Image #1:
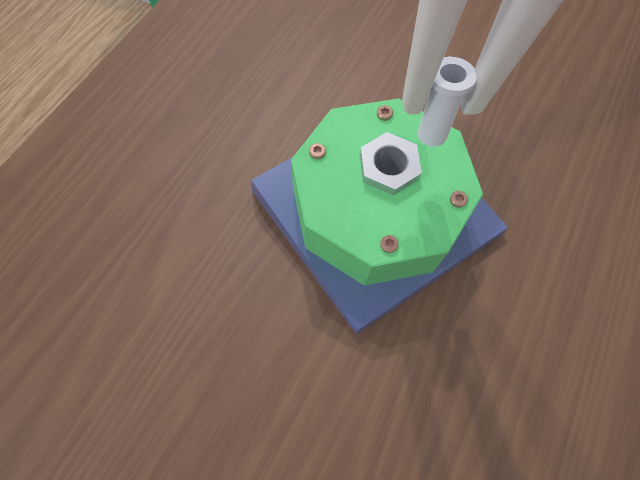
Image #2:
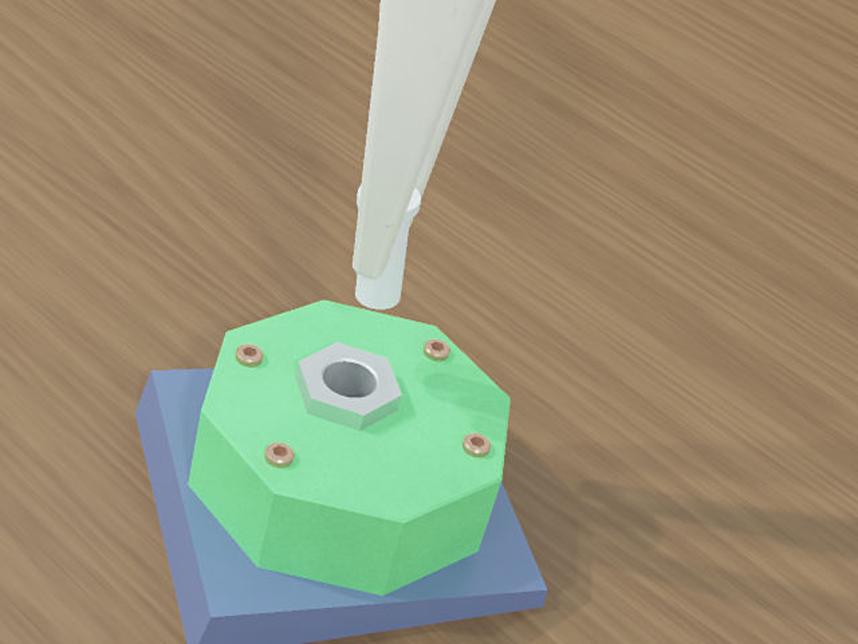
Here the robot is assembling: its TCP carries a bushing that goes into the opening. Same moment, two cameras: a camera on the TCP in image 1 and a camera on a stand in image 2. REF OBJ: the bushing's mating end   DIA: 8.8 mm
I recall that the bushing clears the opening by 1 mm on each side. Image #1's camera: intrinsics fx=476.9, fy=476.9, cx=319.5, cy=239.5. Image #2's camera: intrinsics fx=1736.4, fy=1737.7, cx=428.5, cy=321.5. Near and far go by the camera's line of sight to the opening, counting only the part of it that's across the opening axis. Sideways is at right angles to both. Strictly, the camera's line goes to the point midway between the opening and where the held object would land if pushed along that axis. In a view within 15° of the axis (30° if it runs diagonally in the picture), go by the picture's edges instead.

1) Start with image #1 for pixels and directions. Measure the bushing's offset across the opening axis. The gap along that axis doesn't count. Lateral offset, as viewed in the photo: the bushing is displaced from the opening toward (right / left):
Right
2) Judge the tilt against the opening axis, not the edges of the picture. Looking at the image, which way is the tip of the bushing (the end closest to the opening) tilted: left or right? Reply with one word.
right
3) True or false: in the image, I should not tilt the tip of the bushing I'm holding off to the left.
False
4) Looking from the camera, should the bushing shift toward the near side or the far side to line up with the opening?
Near side
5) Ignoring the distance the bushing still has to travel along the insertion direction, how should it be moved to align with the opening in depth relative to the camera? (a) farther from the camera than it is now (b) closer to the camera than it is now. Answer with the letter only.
b
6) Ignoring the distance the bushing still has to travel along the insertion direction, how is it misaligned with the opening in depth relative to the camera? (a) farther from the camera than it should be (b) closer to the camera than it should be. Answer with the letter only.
a
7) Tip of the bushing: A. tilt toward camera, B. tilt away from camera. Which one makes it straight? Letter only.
B
